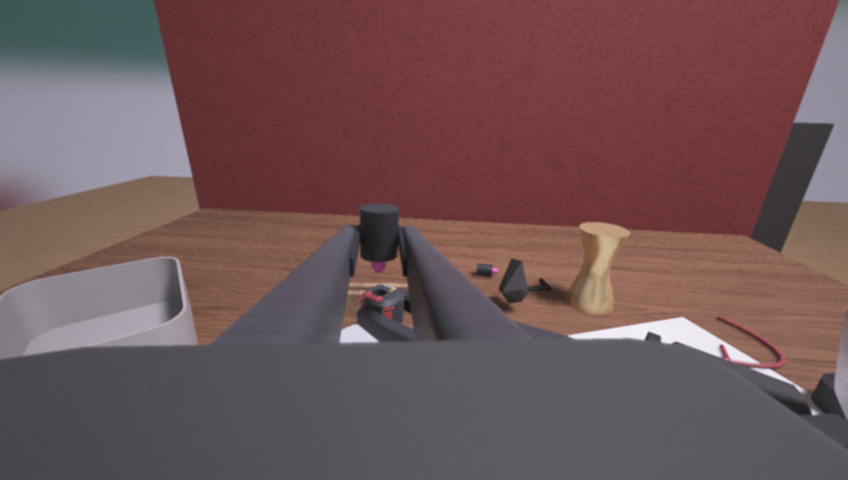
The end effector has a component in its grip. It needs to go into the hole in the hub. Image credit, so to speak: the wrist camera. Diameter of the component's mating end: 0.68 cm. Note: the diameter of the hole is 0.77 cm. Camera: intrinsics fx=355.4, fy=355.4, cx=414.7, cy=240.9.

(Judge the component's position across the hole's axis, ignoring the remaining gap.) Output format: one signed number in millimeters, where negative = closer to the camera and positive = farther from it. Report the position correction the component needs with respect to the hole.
14
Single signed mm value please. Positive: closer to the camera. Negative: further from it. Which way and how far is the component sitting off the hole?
14
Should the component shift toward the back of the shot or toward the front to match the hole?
Toward the back
